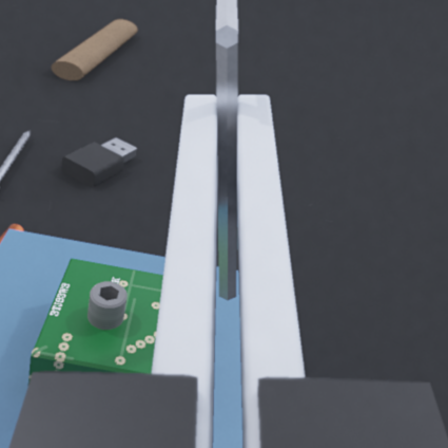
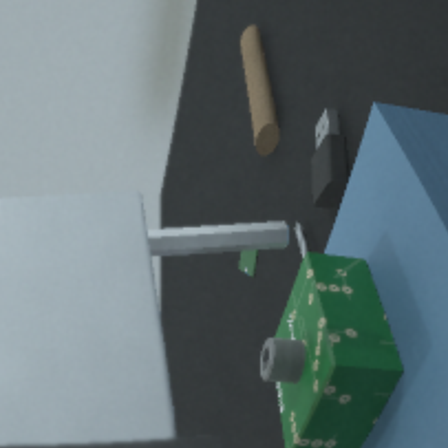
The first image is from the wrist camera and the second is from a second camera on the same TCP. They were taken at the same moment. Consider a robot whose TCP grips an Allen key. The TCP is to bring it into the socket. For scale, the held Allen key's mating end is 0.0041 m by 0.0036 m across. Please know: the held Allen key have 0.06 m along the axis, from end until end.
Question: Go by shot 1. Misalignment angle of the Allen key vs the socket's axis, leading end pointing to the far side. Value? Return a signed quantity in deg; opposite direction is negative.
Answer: +5
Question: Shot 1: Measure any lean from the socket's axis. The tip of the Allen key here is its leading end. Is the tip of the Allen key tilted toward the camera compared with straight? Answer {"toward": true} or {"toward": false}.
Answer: {"toward": false}
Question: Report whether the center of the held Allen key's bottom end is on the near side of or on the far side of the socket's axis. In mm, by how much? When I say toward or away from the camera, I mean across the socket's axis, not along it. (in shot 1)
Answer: Far side, 3.0 mm
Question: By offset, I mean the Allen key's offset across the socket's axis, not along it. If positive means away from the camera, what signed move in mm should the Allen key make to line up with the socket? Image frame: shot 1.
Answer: -3.0 mm
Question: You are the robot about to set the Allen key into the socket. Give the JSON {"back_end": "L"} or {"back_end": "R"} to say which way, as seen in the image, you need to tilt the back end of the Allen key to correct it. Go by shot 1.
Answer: {"back_end": "R"}
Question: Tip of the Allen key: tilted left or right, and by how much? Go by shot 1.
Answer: Right by 10°
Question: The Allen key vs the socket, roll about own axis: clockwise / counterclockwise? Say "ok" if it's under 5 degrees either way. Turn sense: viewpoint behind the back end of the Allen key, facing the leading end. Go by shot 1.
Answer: ok
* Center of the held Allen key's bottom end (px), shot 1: (227, 293)
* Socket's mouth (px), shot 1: (108, 293)
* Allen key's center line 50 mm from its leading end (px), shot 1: (227, 76)
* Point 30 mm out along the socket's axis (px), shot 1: (126, 166)
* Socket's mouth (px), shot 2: (265, 358)
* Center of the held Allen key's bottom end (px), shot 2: (286, 234)
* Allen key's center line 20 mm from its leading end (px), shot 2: (160, 242)
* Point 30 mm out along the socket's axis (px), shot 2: (93, 337)
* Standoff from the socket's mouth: 2.8 mm
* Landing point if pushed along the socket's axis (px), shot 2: (303, 236)
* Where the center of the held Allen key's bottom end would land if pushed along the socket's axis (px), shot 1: (225, 304)
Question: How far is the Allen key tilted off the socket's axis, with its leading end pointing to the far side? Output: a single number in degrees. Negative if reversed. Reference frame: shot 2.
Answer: -2
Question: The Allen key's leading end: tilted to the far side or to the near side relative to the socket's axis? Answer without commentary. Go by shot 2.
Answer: Near side
